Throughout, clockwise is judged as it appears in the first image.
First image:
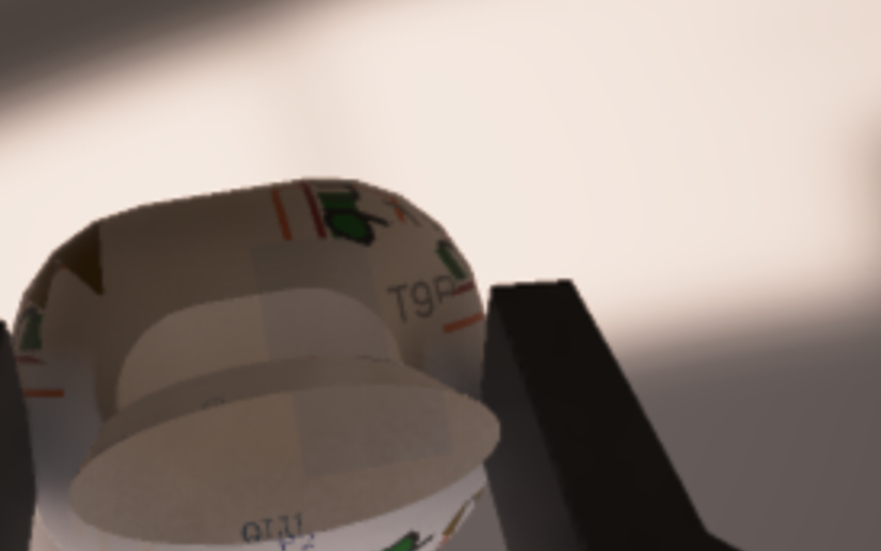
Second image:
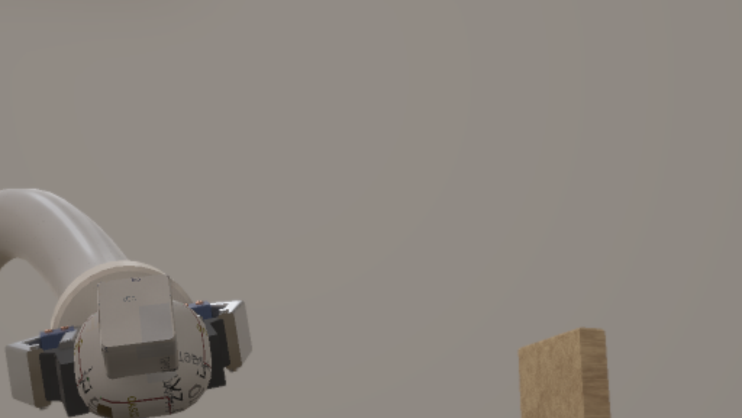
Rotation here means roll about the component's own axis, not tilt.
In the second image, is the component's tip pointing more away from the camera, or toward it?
Toward

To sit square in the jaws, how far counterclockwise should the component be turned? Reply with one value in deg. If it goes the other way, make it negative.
-5.2

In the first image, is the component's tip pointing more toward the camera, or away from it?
Away
